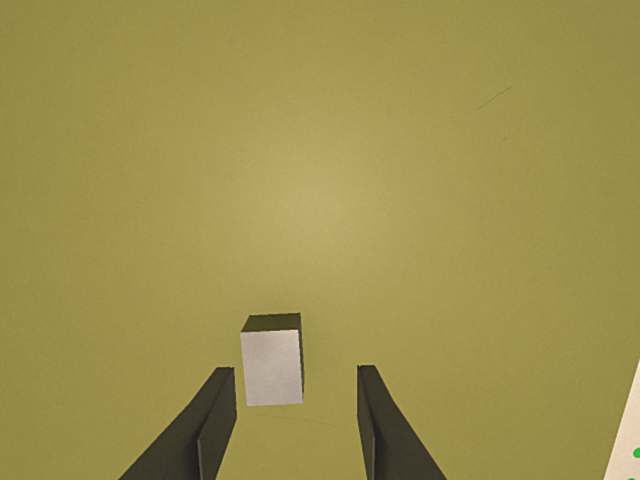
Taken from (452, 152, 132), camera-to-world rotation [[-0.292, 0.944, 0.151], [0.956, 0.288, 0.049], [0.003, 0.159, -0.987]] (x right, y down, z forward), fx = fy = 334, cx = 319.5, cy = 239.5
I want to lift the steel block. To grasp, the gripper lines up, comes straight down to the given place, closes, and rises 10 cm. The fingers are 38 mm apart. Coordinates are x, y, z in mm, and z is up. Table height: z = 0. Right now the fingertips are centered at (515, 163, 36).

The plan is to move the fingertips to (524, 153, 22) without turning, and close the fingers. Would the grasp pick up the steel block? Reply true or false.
false

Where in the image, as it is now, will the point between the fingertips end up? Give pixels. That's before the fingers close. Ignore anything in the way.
(263, 382)
